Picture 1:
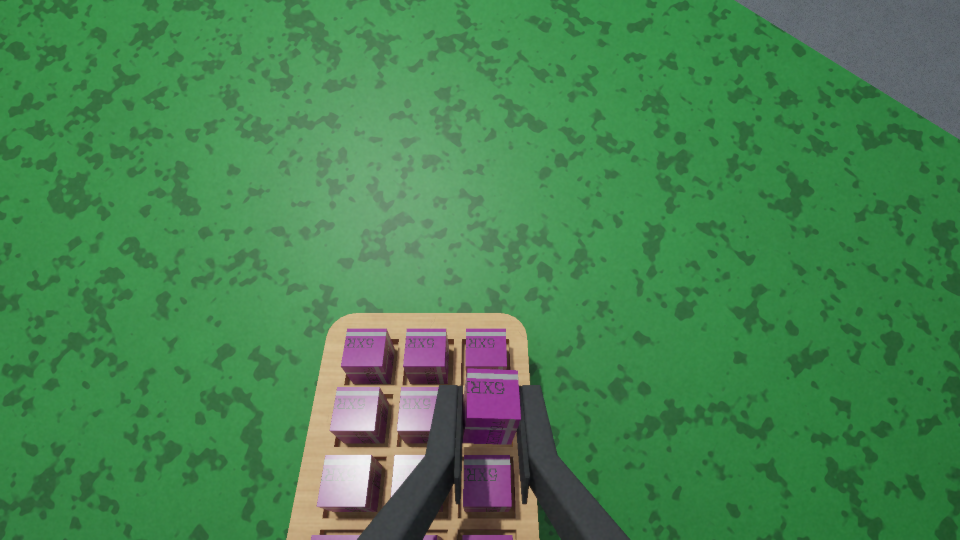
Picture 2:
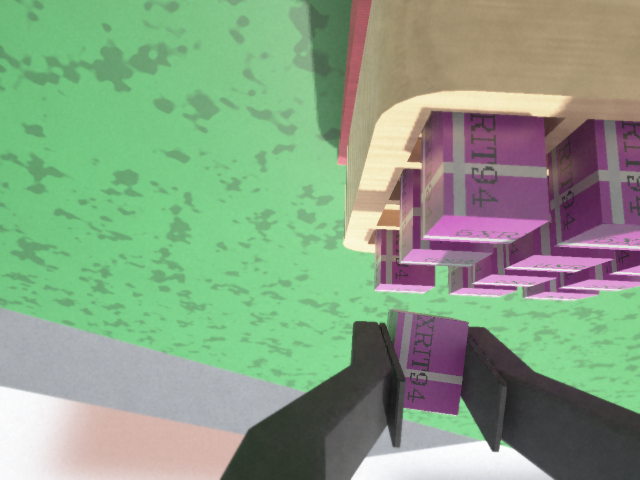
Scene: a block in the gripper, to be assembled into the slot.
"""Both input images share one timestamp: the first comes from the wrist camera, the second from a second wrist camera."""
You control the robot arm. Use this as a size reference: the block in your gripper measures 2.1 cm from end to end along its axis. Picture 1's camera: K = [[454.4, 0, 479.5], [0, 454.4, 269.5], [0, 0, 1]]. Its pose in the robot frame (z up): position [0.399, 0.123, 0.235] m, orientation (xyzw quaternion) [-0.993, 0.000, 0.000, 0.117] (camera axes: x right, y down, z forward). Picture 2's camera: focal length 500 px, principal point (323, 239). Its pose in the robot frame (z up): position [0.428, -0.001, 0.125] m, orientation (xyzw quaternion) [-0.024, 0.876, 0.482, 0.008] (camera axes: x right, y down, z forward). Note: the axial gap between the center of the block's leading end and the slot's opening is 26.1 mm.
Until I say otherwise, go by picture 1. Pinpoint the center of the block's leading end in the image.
(486, 420)

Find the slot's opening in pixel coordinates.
(486, 419)

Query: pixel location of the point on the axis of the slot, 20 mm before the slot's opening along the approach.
(486, 404)

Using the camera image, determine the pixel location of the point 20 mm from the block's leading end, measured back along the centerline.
(493, 393)

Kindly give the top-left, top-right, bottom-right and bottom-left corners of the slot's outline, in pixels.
(460, 393), (511, 393), (513, 447), (459, 447)

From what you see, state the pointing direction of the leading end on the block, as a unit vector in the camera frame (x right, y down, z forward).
[-0.09, 0.65, 0.75]

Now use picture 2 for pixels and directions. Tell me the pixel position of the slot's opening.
(419, 217)

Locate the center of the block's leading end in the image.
(426, 314)

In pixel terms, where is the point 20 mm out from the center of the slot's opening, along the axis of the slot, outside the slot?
(419, 292)

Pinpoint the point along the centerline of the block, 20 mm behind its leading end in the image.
(415, 399)

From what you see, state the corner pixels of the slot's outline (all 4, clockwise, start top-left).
(386, 204), (470, 208), (447, 229), (376, 225)

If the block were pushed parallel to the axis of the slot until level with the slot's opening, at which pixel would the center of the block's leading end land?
(426, 210)

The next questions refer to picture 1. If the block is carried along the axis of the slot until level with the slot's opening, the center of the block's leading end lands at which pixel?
(485, 437)

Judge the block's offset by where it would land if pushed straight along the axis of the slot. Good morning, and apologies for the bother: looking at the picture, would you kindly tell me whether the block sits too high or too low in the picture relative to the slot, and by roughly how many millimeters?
Too low, by 7 mm

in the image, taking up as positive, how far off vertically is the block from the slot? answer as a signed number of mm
-7 mm

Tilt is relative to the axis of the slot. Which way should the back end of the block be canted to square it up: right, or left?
It should be canted left.

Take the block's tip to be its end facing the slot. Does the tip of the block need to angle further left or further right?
Further right

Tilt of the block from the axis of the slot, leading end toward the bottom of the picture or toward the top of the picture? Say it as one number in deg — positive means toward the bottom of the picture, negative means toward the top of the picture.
8

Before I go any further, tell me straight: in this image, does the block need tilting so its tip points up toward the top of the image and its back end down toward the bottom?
Yes
